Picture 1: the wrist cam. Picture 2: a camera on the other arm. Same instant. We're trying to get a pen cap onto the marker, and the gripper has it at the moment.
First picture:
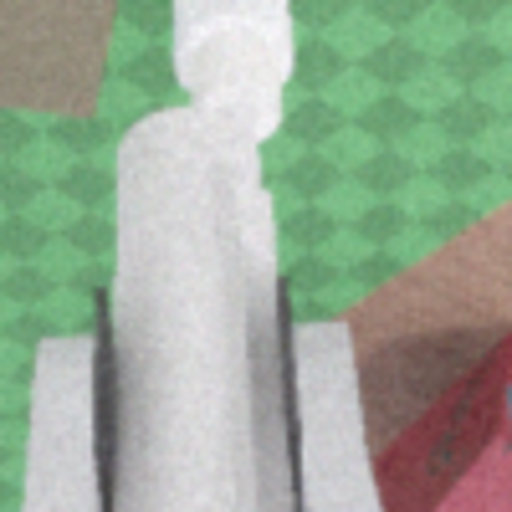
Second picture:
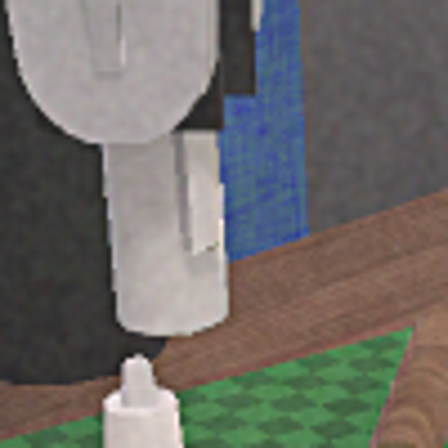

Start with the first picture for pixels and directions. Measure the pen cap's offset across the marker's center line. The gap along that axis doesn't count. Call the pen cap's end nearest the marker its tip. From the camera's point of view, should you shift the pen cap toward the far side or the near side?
The far side

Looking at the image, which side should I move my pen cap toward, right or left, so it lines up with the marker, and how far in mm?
Right, 5.2 mm

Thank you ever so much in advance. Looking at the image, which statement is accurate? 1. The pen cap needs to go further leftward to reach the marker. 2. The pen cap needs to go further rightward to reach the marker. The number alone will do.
2
